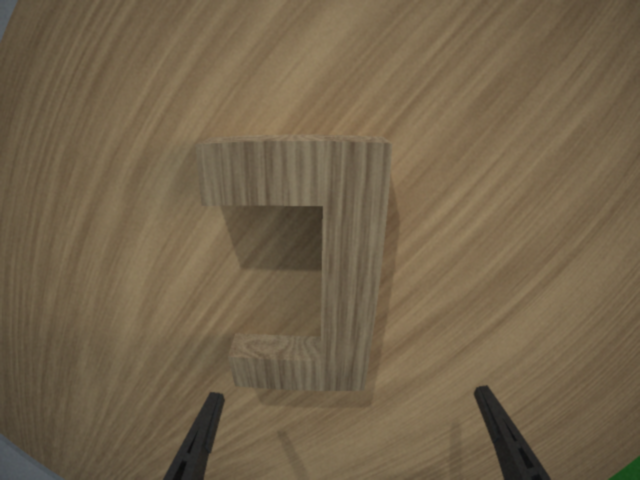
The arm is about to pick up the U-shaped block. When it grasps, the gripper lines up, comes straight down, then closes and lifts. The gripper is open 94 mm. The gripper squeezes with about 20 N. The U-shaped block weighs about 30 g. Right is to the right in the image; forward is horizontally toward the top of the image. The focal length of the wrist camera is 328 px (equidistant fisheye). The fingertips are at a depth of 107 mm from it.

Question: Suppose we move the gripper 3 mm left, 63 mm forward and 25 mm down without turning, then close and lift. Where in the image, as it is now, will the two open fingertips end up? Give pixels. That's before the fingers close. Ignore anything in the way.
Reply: [206, 208] and [485, 208]

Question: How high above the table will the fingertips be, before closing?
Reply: 9 mm

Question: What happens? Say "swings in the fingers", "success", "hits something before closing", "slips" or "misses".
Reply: success

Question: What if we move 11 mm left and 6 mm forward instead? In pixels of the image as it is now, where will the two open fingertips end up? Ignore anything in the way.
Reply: [192, 382] and [453, 382]

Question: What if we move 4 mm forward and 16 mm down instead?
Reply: [231, 358] and [464, 354]

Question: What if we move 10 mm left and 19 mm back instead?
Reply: [210, 421] and [438, 421]

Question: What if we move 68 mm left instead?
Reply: [82, 371] and [294, 399]

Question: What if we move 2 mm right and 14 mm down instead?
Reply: [236, 370] and [467, 364]

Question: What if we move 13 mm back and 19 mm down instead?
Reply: [240, 380] and [452, 376]
